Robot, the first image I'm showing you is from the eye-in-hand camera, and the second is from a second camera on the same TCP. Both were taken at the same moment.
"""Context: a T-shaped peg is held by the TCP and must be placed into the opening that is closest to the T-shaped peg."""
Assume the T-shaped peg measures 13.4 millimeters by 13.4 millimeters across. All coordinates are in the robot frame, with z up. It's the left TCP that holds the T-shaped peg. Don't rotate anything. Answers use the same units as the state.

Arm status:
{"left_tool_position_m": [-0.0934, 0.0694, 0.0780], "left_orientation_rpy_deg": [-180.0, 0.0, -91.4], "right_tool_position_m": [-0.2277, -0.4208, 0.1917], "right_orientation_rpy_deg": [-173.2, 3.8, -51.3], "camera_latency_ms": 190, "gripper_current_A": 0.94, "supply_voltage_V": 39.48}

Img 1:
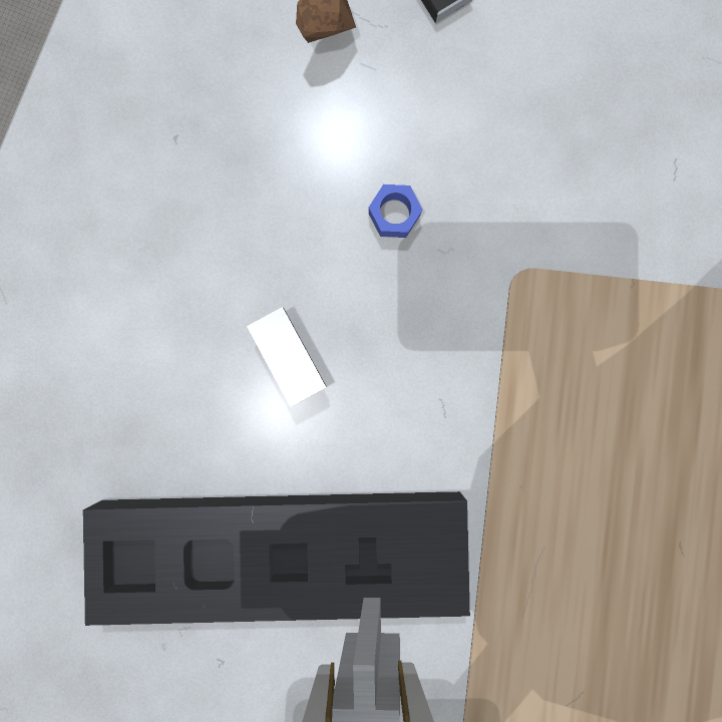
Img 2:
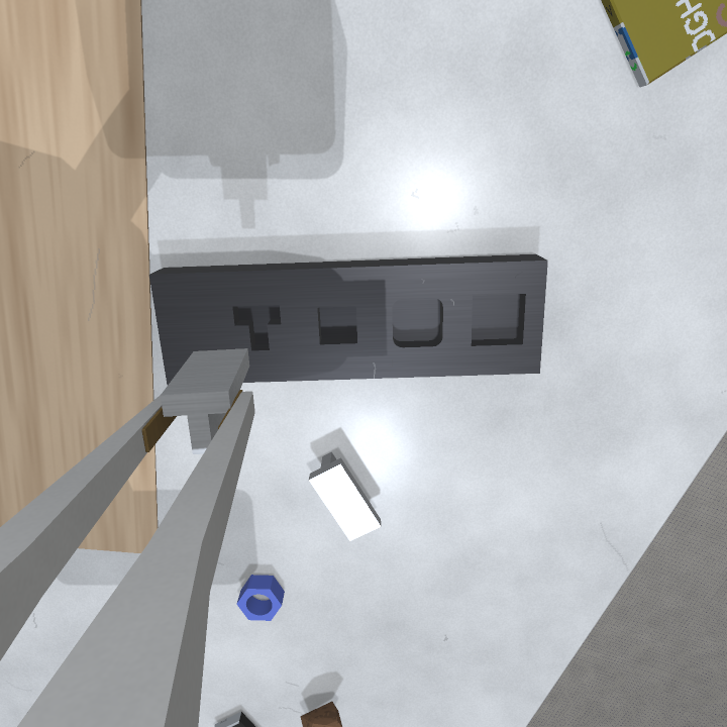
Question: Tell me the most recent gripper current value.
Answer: 0.94 A

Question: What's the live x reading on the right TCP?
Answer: -0.2277 m
